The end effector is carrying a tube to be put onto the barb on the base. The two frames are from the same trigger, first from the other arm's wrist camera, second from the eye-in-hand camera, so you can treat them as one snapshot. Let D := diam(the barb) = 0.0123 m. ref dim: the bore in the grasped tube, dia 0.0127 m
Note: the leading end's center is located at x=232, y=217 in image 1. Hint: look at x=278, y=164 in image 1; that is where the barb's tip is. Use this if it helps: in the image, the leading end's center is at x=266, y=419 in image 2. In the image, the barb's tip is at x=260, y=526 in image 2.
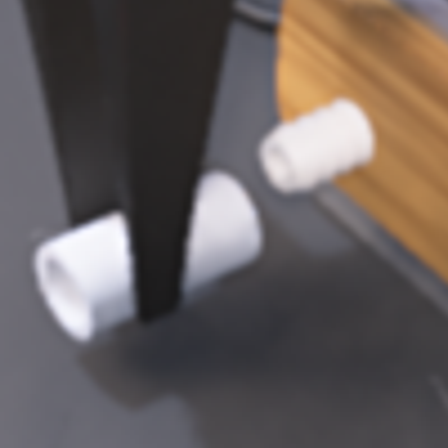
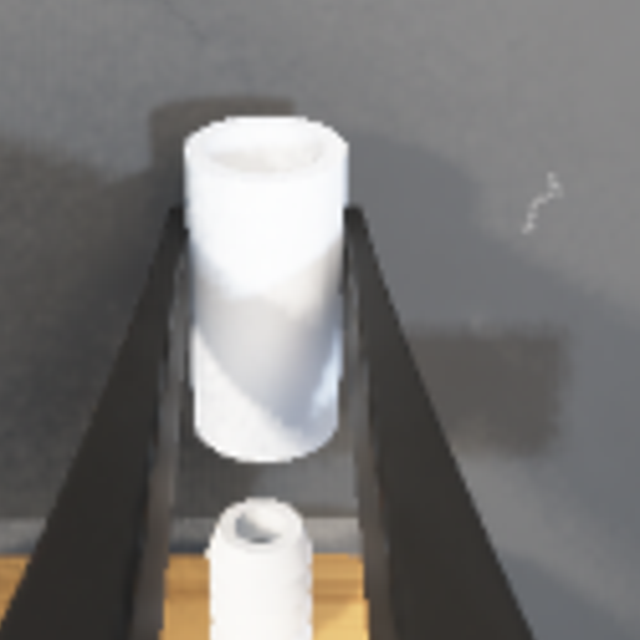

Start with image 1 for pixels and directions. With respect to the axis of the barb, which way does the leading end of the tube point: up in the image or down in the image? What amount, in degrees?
0 degrees
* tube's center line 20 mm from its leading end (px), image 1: x=139, y=259
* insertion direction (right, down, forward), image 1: [0.80, -0.43, 0.42]
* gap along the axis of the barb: 9.2 mm
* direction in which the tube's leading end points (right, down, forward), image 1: [0.80, -0.43, 0.42]
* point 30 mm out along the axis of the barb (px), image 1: x=136, y=226

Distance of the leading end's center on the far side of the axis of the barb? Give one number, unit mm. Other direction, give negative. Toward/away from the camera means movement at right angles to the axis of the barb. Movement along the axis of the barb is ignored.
+6.5
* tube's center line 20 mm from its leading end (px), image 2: x=265, y=272
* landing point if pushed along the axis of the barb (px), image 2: x=266, y=480
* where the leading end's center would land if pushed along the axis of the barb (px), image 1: x=273, y=198

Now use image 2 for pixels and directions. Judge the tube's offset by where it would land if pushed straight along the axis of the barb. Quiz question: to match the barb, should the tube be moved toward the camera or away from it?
Toward it

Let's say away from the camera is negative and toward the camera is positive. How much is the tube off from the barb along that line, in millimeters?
-8.3 mm
